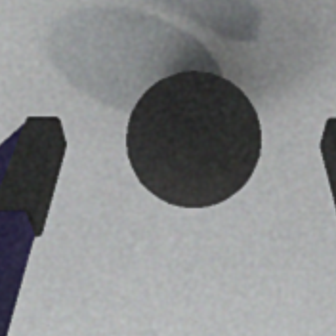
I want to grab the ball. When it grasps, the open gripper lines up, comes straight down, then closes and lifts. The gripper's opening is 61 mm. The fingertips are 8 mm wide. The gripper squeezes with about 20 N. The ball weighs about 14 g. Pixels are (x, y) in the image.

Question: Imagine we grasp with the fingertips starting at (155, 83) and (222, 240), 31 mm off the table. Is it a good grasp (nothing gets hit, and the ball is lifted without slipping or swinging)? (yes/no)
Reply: no
